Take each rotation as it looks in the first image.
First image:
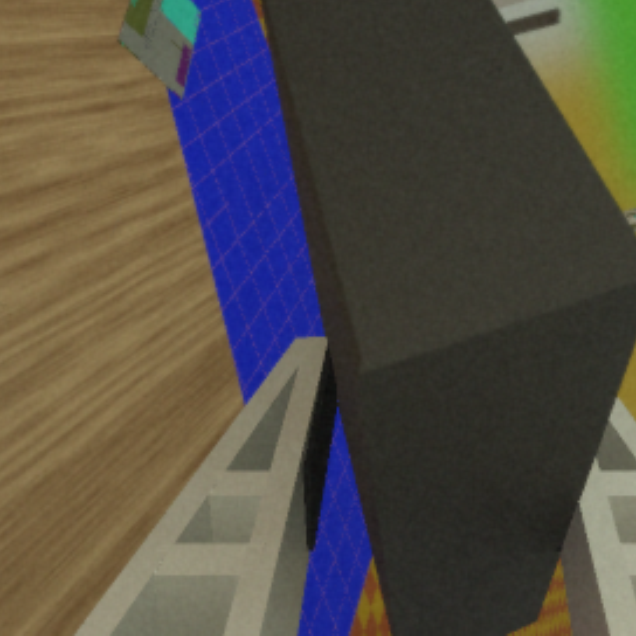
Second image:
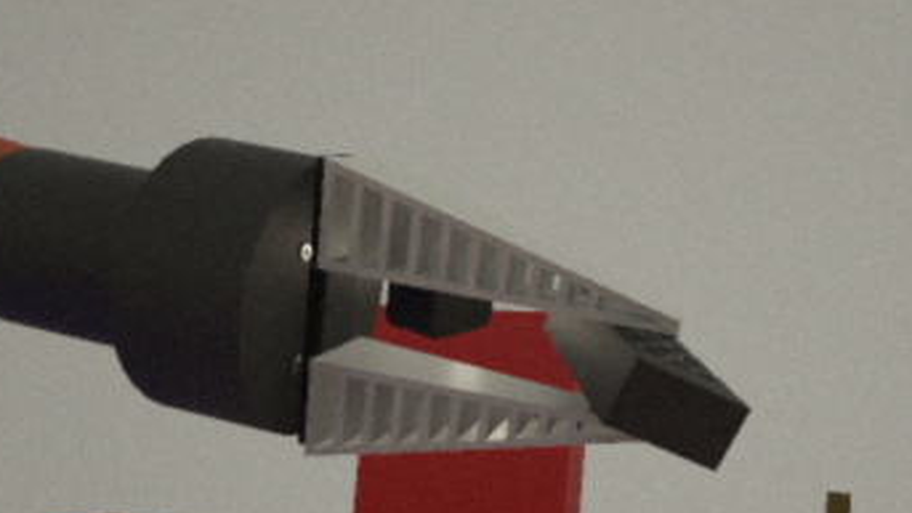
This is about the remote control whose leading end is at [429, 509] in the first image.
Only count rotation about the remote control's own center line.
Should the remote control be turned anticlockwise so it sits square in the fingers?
No
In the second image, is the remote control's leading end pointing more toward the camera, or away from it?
Toward
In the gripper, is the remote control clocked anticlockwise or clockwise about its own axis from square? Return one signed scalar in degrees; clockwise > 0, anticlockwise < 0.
-19
